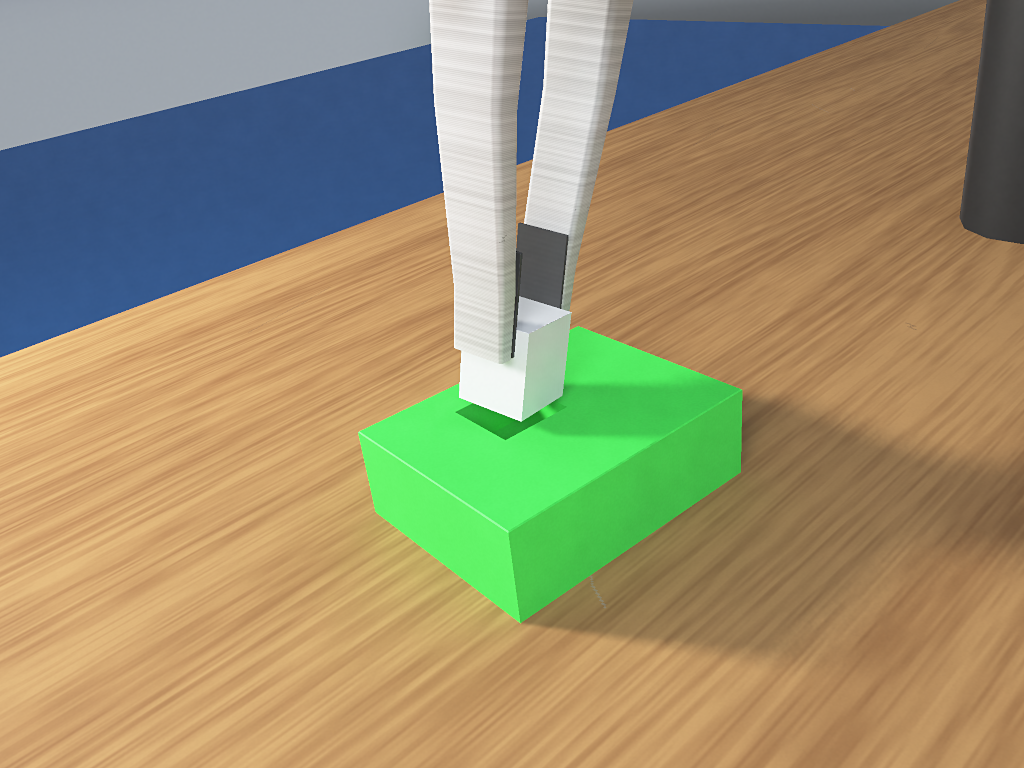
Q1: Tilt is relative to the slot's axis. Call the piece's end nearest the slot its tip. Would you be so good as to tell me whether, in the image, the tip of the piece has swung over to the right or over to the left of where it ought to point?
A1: It has swung 10° over to the left.

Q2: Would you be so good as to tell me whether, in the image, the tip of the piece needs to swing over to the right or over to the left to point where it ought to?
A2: It needs to swing 10° over to the right.

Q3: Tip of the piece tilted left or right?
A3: Left

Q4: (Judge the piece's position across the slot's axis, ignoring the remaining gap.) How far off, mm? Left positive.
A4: -0.7 mm

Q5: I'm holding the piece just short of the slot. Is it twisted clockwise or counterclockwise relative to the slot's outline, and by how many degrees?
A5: Counterclockwise, 16 degrees.

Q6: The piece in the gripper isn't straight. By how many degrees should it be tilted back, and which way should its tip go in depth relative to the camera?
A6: 3°, tip away from the camera

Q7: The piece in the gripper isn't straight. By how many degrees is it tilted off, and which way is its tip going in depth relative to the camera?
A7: 3°, tip toward the camera
